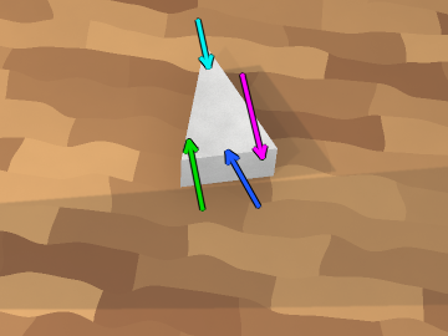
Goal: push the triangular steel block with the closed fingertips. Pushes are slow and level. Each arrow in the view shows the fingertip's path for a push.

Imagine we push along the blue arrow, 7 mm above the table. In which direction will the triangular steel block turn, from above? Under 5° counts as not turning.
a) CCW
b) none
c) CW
b
